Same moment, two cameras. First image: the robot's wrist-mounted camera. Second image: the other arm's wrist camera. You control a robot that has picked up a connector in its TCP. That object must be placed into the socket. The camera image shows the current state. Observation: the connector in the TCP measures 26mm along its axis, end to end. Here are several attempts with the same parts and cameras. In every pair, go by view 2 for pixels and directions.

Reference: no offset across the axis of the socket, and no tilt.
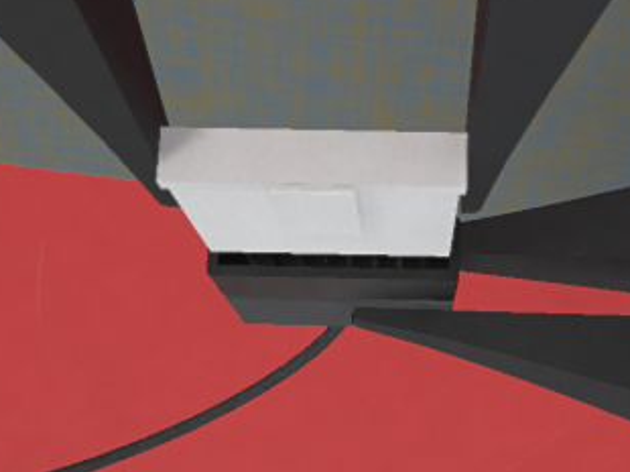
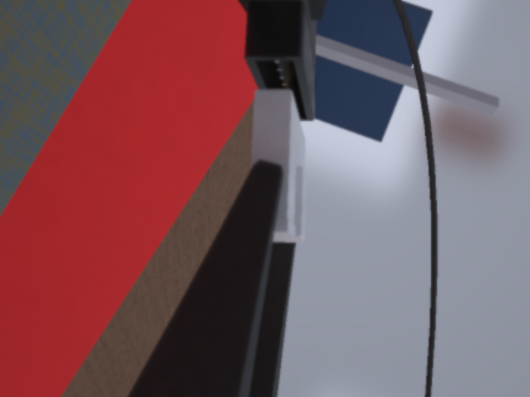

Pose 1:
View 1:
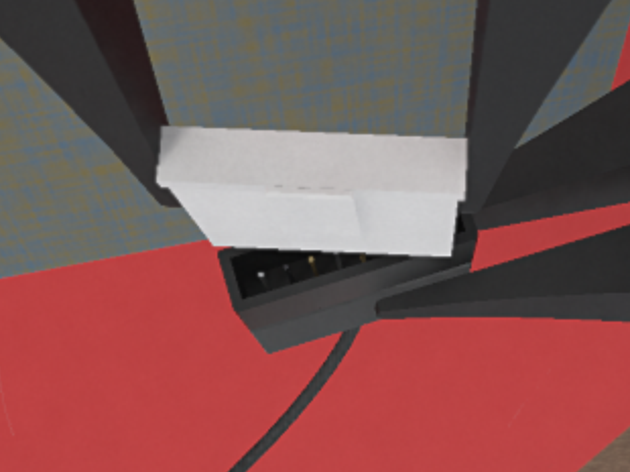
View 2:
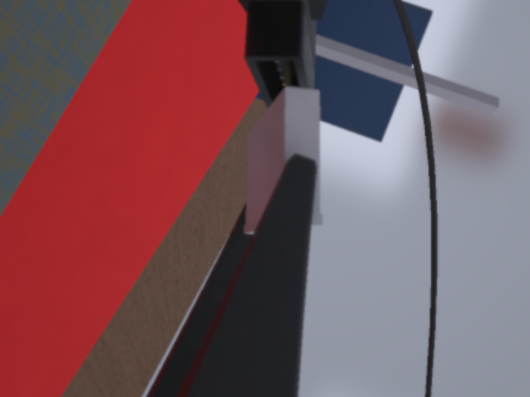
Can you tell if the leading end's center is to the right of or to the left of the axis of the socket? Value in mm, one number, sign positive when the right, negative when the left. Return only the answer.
-1.2
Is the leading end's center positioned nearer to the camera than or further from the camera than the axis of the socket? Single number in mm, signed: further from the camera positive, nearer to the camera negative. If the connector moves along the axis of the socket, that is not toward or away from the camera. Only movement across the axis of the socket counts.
1.8
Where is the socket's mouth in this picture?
(285, 94)
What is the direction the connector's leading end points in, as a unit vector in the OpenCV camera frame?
[-0.01, -0.98, 0.22]
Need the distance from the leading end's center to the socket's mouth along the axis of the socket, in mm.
3.8

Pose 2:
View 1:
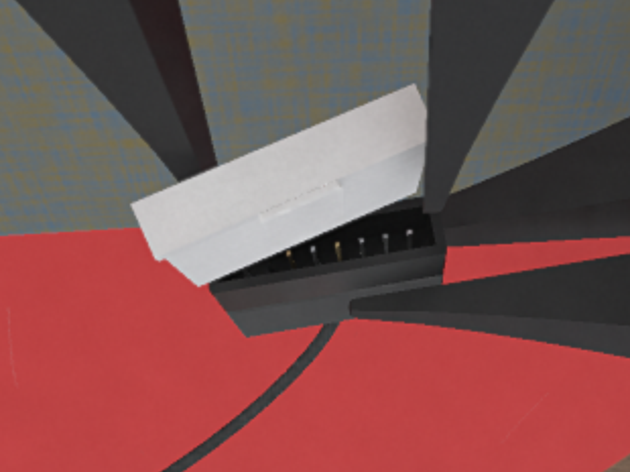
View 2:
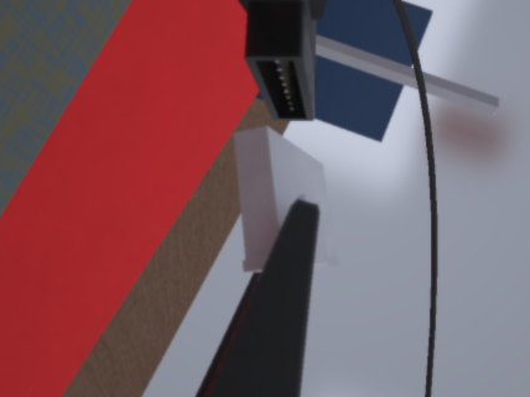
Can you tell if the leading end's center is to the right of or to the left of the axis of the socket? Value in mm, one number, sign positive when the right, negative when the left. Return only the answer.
0.4
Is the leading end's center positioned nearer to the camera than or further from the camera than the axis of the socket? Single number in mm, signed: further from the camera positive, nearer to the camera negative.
2.7
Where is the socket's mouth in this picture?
(285, 94)
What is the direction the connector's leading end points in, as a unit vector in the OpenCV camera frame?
[-0.14, -0.95, 0.28]
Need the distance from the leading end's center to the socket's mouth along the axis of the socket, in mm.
11.9

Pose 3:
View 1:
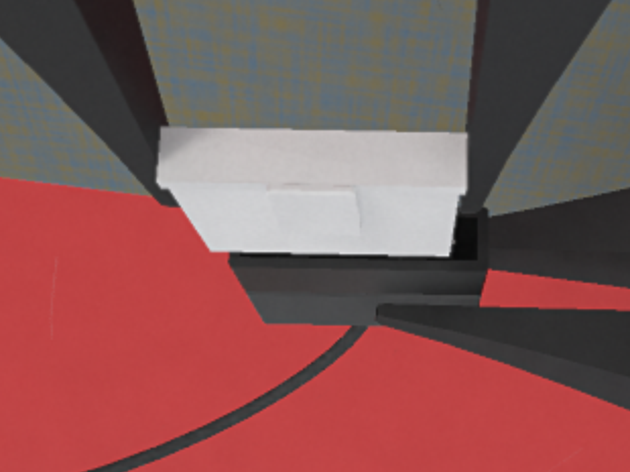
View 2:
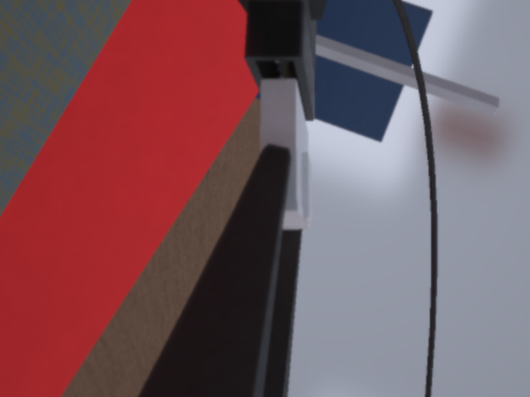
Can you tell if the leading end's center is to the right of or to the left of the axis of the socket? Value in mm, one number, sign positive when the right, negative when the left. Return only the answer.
0.8
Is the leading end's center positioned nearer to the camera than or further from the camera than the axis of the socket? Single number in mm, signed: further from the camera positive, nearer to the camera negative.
4.2
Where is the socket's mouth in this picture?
(285, 94)
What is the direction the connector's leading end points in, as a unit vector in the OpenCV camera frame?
[-0.02, -0.97, 0.25]
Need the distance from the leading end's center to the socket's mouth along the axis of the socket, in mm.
1.8

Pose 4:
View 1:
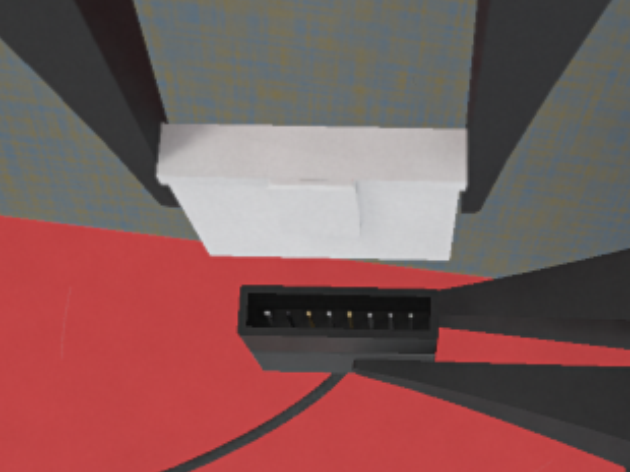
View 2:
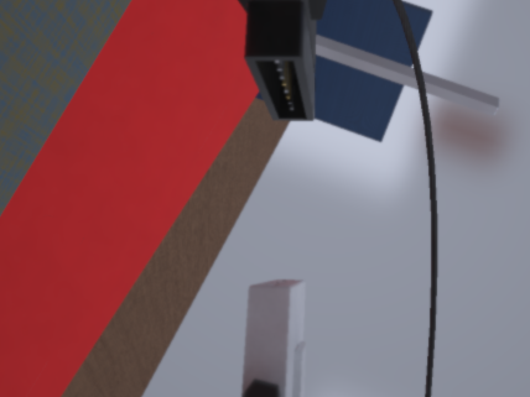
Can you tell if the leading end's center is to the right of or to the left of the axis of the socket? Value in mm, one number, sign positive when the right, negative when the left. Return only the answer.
0.8
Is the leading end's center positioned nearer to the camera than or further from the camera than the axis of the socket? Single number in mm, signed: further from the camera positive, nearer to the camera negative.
-2.0
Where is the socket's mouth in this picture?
(285, 94)
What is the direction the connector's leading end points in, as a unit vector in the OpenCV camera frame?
[0.03, -0.97, 0.24]
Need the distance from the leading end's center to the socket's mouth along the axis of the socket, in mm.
39.7
